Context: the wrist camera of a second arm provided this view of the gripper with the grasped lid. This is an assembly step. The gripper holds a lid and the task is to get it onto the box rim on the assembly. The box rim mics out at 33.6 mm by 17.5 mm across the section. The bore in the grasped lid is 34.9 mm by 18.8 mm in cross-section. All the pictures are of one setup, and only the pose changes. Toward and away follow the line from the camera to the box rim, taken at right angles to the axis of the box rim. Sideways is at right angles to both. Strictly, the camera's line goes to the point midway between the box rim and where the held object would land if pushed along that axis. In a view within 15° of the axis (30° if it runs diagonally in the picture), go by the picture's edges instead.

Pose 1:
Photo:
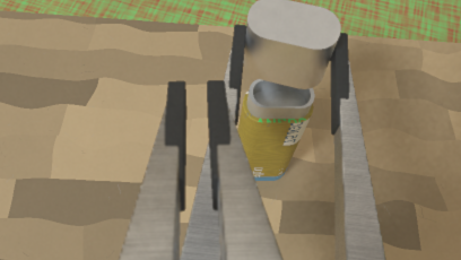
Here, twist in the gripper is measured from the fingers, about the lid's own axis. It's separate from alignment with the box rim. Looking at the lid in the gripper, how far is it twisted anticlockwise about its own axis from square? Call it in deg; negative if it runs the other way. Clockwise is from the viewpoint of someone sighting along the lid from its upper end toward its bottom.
-9.8
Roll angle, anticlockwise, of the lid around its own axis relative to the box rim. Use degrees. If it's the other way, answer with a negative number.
-16.5
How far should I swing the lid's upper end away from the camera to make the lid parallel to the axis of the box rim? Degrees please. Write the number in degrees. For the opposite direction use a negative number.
2.4

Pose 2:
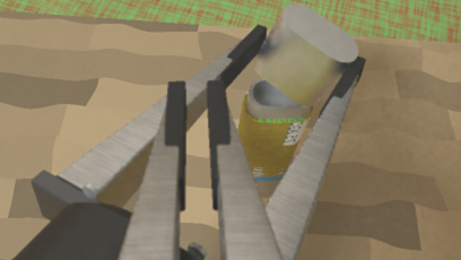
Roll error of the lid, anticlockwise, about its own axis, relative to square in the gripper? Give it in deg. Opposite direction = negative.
-0.2
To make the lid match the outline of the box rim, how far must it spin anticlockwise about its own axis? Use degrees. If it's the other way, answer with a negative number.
34.4
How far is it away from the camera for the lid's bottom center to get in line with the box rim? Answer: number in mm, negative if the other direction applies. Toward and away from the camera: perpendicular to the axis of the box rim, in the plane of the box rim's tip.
0.1
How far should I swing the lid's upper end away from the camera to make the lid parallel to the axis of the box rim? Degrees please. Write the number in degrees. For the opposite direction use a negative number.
-13.5

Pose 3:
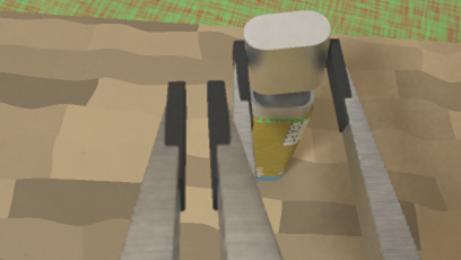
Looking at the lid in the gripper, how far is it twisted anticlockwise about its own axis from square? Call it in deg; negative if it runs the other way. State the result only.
-0.5
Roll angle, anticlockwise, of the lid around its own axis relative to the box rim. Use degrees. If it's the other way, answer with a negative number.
2.3
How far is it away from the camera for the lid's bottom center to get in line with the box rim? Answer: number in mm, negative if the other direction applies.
-2.3
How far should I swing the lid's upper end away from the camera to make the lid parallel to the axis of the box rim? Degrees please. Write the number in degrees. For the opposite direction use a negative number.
-3.8

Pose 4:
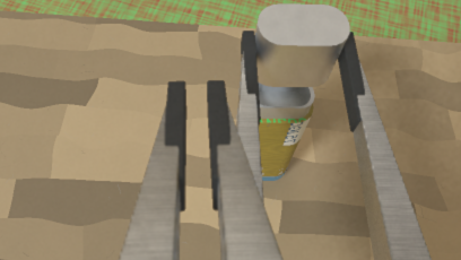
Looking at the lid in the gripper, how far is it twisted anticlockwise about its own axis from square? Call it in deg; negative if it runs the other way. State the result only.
0.0
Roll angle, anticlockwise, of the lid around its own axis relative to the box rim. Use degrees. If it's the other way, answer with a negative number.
0.0
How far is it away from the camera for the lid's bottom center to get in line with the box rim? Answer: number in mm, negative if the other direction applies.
0.0
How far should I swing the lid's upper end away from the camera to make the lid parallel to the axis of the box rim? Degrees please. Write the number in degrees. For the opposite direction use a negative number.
0.0

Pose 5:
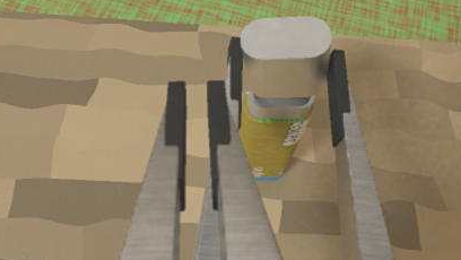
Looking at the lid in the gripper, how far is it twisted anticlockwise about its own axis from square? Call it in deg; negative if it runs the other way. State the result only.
0.1
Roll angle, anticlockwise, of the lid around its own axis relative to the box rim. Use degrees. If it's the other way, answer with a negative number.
-3.7
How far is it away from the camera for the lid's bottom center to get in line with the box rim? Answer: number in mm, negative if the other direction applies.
2.6

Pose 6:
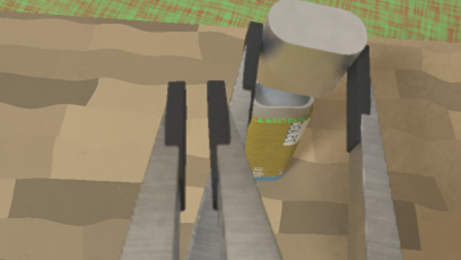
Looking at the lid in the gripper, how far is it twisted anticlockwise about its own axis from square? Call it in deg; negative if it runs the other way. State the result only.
0.0
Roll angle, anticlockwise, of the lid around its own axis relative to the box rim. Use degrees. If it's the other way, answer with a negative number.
-9.2
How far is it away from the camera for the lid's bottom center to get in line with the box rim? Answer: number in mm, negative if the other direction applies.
11.7

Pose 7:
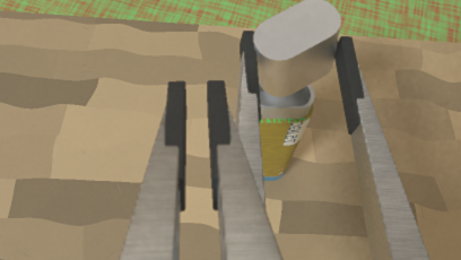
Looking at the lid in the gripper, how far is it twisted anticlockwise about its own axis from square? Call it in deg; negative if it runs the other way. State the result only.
27.9
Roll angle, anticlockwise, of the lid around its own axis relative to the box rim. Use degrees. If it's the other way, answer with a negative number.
27.6
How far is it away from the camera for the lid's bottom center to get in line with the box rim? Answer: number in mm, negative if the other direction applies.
-1.7
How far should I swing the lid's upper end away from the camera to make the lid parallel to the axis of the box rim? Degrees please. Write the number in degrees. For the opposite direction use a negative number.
5.4

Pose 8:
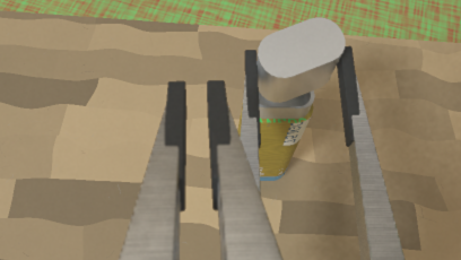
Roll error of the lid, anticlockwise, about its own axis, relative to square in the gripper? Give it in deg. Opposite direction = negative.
20.6
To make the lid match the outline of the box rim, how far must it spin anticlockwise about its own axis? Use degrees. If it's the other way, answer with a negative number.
-20.6
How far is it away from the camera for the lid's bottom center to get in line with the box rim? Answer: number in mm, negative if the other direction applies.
-2.8
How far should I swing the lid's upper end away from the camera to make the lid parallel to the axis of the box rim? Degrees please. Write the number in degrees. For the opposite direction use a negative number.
11.5
